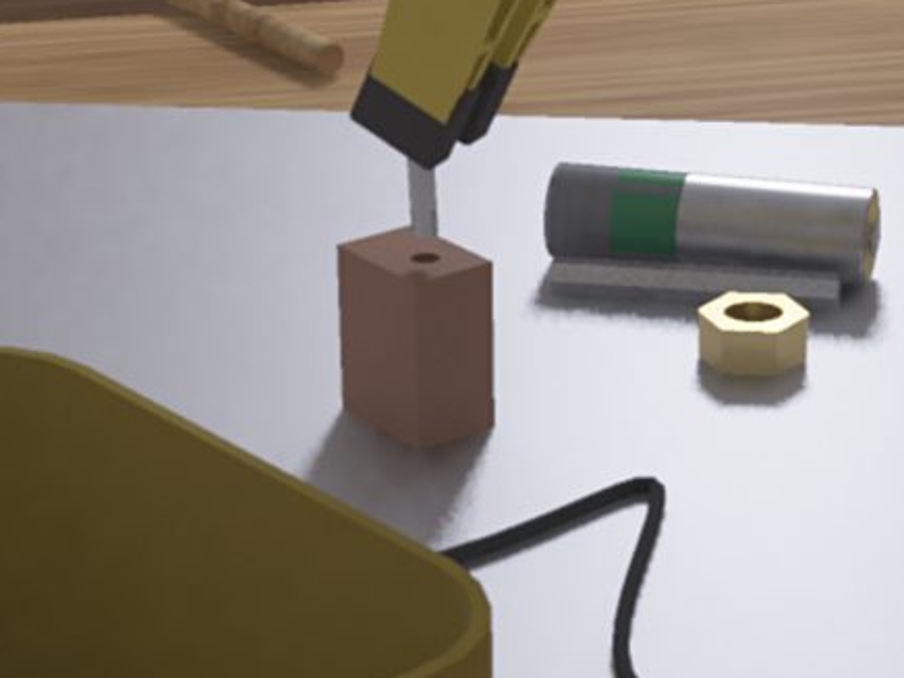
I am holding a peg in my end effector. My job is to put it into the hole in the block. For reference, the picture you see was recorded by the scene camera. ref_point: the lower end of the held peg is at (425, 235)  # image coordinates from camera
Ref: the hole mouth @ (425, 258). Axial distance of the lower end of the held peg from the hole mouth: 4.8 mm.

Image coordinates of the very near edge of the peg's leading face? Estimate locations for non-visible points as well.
(425, 239)

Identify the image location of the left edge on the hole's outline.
(410, 258)

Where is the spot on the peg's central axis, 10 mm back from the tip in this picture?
(422, 187)

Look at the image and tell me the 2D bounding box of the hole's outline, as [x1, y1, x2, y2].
[410, 252, 440, 263]

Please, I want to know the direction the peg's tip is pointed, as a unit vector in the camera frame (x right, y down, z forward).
[0.06, 0.86, 0.50]

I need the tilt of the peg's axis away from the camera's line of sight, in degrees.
65°

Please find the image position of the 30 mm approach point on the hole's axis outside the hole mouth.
(421, 108)

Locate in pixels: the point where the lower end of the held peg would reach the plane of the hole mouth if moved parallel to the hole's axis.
(425, 258)

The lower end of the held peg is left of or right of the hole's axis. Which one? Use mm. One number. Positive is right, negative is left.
0.1

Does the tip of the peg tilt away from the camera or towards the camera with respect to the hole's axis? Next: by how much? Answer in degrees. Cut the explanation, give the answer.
Away, 4°

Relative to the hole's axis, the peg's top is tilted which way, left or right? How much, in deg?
Left, 2°

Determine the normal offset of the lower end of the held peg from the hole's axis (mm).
0.2 mm
